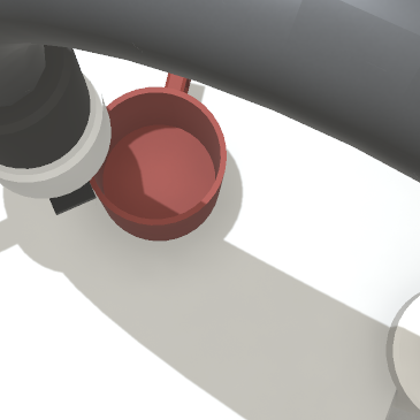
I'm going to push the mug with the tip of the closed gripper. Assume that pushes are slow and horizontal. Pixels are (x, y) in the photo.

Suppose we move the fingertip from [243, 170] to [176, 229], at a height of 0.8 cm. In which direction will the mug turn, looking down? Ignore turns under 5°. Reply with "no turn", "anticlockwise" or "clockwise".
clockwise
